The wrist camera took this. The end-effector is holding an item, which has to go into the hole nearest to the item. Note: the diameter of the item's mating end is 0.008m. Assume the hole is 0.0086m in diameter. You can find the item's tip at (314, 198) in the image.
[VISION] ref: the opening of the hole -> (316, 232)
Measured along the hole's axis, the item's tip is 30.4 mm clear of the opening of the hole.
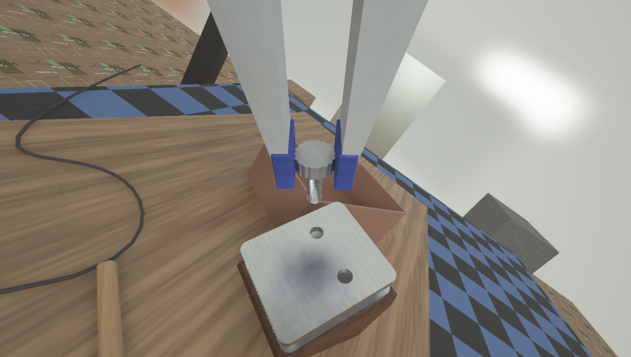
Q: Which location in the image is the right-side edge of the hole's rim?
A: (323, 232)
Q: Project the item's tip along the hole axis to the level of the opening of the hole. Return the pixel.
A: (313, 229)
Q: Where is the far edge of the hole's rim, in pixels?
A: (316, 226)
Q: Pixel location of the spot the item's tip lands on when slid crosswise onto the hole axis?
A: (317, 201)
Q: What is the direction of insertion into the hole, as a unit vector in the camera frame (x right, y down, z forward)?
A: [-0.01, 0.67, 0.74]
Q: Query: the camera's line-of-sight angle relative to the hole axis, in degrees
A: 32°
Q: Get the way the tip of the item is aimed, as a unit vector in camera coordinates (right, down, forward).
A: [-0.01, 0.67, 0.74]
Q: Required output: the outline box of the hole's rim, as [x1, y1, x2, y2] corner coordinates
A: [309, 226, 323, 238]
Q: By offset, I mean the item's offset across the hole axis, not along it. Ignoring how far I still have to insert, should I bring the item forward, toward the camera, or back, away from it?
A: I should bring it forward.
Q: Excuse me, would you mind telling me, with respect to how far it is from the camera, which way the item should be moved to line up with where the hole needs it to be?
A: Nearer the camera
